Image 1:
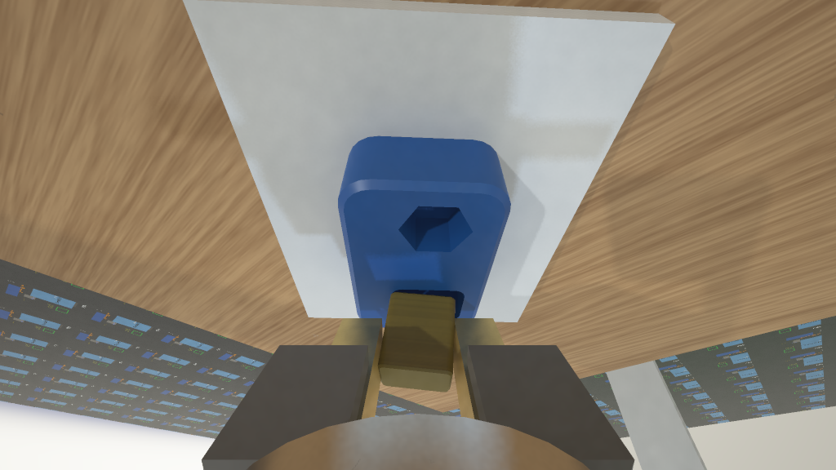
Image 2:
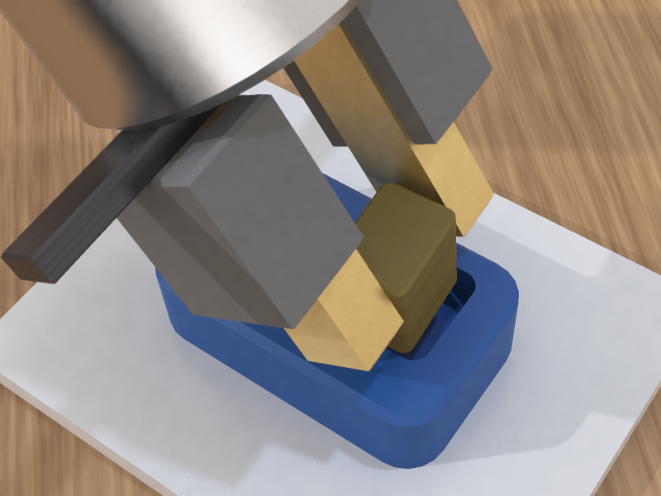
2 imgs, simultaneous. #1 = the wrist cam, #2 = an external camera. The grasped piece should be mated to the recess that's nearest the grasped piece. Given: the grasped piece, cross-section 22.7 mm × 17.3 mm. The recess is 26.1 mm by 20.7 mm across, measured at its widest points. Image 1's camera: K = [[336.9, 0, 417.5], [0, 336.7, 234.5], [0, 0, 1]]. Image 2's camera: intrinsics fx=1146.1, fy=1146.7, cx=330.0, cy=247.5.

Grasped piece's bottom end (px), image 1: (422, 306)
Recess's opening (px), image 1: (427, 305)
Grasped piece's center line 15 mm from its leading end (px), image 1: (418, 345)
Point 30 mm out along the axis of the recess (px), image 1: (428, 390)
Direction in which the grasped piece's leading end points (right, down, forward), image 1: [0.10, -0.73, 0.67]
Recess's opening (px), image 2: (410, 300)
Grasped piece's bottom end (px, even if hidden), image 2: (400, 299)
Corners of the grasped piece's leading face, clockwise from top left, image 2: (394, 247), (456, 277), (406, 354), (343, 321)
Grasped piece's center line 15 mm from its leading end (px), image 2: (396, 264)
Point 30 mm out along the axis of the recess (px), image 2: (411, 217)
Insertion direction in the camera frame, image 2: [0.05, 0.58, 0.81]
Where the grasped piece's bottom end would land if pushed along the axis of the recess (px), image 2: (400, 302)
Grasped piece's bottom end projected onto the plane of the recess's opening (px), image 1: (422, 303)
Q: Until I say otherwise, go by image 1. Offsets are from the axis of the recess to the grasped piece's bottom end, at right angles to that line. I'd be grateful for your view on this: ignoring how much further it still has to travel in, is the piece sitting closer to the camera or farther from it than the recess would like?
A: closer
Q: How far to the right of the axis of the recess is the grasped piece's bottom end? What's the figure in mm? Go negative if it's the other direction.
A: -1.6
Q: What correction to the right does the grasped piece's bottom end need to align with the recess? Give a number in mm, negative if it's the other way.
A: 1.6
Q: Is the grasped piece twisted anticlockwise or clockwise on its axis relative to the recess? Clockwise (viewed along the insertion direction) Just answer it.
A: Anticlockwise
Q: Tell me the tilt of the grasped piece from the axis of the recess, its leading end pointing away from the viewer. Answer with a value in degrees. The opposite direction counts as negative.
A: 0.0
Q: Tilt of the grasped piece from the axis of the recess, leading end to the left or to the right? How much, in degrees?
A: Right, 5.7°
